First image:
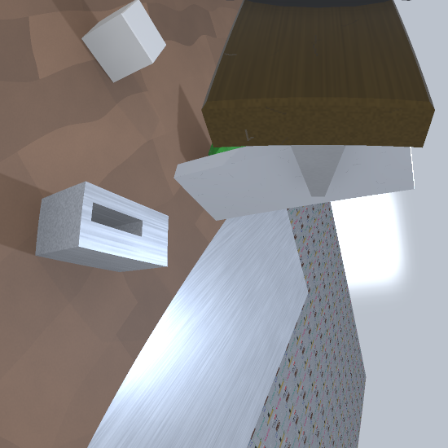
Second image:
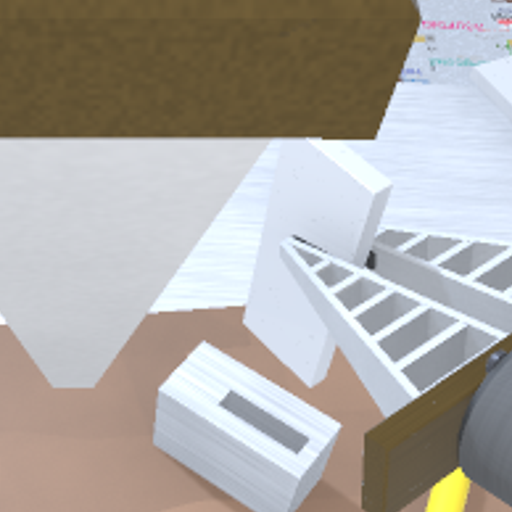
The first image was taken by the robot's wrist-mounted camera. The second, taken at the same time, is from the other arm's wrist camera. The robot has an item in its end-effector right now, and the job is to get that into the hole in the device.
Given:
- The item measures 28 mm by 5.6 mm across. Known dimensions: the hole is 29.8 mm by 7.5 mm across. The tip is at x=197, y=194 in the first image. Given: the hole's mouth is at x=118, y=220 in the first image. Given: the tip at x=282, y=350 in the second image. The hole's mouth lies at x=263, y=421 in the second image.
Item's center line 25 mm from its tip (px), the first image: x=261, y=180
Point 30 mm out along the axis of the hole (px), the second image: x=279, y=366
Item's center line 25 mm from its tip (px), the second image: x=298, y=292
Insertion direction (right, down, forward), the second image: [0.01, 0.56, 0.83]
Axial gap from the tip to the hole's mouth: 41.3 mm
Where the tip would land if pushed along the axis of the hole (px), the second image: x=261, y=428
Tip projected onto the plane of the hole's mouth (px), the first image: x=117, y=213

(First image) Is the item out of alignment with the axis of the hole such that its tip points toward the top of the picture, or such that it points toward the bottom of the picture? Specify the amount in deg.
0.0 degrees

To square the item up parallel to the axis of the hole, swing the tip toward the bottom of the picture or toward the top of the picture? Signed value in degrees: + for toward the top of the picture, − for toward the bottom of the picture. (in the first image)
0.0

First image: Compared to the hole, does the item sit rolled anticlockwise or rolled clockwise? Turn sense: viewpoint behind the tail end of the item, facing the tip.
Clockwise

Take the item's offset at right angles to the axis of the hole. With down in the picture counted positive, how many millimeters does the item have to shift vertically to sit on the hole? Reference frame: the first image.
3.0 mm

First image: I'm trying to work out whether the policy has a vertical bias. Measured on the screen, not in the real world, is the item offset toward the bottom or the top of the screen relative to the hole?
Top

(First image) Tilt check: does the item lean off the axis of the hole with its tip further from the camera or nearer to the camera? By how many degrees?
0.0 degrees

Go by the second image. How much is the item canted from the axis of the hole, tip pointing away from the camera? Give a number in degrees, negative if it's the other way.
0.0

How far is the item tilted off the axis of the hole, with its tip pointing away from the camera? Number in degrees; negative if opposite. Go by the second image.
0.0
